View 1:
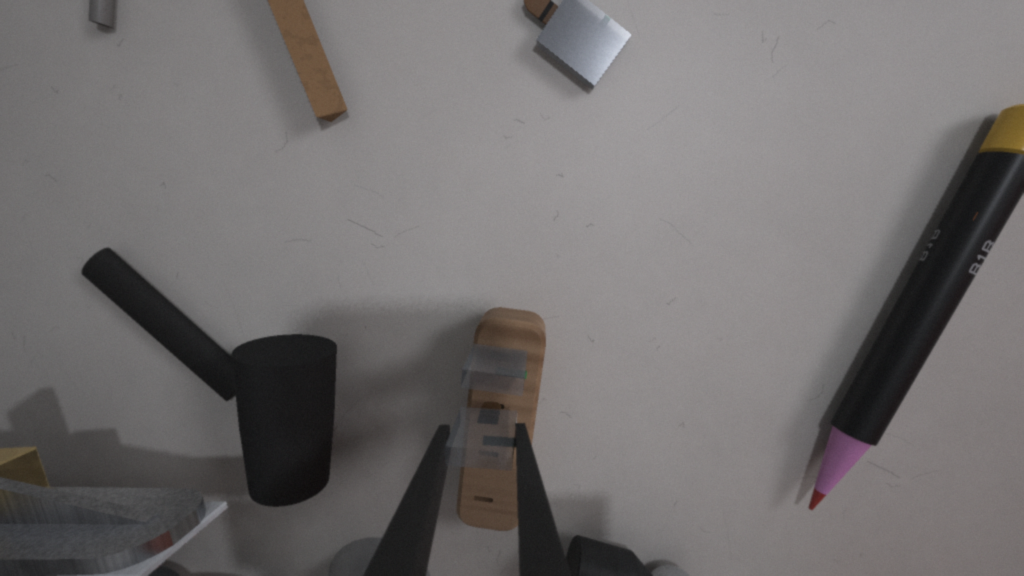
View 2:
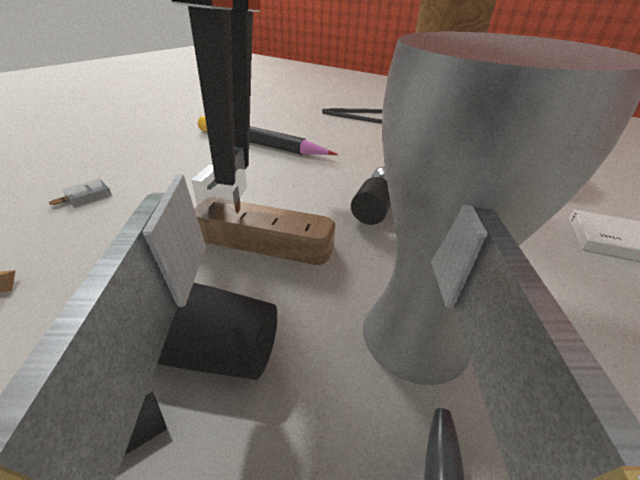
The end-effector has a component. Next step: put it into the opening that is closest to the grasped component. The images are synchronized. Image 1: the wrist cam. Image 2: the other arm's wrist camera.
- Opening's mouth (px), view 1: [494, 405]
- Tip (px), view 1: [492, 402]
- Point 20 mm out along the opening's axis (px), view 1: [485, 440]
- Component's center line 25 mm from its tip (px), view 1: [481, 448]
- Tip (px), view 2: [238, 211]
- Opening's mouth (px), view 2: [243, 215]
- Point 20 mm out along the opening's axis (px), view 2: [238, 178]
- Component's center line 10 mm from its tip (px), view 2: [236, 193]
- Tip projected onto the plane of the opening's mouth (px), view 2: [239, 215]
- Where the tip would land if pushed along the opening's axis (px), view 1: [493, 399]
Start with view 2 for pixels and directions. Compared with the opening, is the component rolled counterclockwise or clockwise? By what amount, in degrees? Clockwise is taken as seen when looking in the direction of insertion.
Counterclockwise, 4.6°
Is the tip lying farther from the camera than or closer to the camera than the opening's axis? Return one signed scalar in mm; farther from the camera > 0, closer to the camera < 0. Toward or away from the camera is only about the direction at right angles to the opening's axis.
+0.5
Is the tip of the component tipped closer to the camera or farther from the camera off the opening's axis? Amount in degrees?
0.0°
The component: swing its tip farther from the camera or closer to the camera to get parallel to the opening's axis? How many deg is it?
0.0°
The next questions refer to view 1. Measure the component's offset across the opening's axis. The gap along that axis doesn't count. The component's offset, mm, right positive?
-0.7 mm
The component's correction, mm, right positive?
0.7 mm
